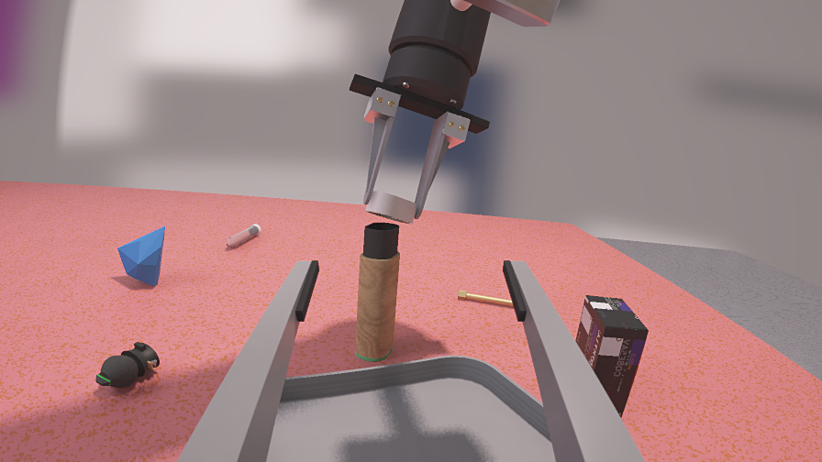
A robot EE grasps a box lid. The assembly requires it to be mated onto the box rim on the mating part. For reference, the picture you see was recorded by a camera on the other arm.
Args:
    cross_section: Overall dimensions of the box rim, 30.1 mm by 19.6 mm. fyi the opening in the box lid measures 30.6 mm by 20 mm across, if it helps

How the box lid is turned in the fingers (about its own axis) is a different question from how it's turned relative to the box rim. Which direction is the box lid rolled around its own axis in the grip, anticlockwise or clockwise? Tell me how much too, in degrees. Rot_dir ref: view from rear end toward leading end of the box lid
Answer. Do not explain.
20° anticlockwise
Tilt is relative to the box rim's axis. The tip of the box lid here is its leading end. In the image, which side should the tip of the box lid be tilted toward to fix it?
Right
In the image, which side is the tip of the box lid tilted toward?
Left
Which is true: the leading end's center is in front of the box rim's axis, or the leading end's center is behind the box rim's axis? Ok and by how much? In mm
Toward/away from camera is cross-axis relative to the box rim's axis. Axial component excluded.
Can't tell exactly from this view: somewhere between 5.0 mm in front and 10.0 mm behind. A closer look or another angle would help.
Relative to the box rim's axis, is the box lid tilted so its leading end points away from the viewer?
No
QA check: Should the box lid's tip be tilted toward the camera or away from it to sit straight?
The tip should be tilted 14° away from the camera.
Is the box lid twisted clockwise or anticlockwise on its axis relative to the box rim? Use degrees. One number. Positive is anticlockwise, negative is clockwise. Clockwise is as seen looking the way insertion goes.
-41
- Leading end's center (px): (388, 217)
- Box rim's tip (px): (382, 226)
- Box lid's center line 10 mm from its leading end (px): (392, 203)
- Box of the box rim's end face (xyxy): [364, 222, 399, 230]
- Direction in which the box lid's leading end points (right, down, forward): [-0.25, 0.97, -0.06]
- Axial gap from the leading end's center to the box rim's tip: 5.3 mm
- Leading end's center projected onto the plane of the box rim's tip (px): (388, 225)
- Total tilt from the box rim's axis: 18°
